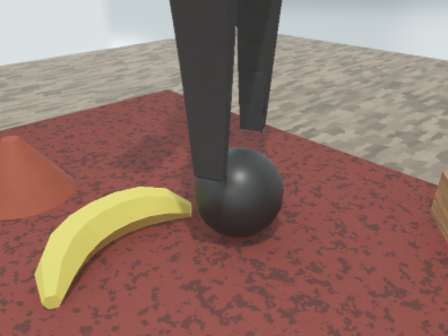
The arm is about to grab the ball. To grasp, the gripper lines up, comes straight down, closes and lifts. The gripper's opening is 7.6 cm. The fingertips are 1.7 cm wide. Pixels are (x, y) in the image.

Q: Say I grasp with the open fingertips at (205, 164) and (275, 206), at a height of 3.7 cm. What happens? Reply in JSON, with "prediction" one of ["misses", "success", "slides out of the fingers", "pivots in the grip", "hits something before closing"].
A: {"prediction": "success"}
